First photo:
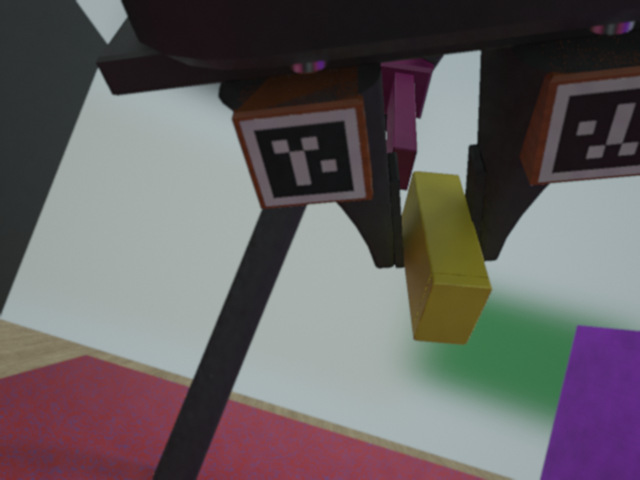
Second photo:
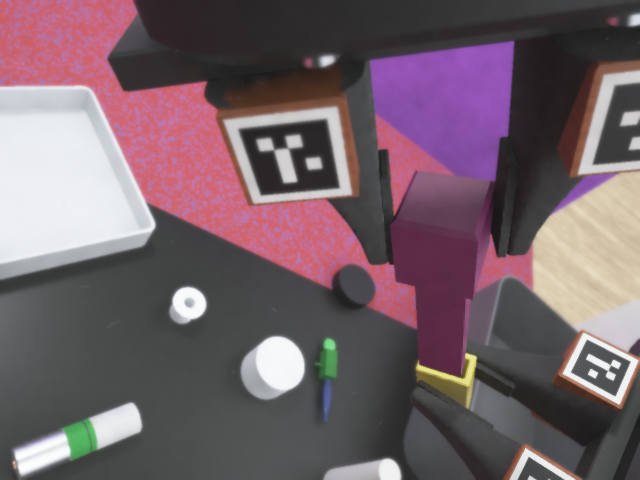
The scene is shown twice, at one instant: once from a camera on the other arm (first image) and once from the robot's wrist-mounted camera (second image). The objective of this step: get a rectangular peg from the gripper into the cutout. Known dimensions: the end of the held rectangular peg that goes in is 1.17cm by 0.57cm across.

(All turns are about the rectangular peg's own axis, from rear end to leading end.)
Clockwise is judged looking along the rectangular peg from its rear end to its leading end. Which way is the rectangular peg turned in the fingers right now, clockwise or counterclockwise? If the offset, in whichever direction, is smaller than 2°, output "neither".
Clockwise
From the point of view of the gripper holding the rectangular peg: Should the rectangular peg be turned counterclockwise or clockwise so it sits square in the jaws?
Counterclockwise
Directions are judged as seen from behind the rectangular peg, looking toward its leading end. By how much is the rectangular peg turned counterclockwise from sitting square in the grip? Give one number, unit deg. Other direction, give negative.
-21
